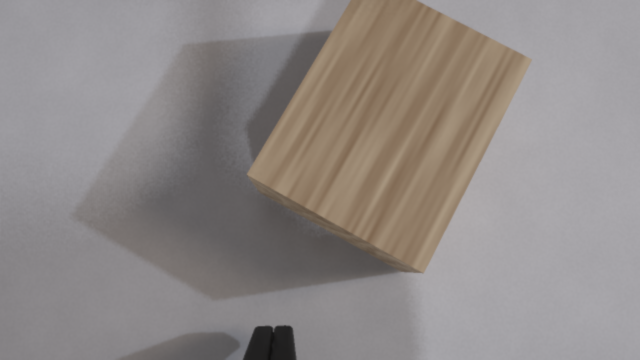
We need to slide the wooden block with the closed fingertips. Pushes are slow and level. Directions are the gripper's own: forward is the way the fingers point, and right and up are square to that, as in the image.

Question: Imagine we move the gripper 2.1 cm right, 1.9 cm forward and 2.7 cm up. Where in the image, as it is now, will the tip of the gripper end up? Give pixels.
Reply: (353, 198)

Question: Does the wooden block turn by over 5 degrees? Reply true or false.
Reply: false
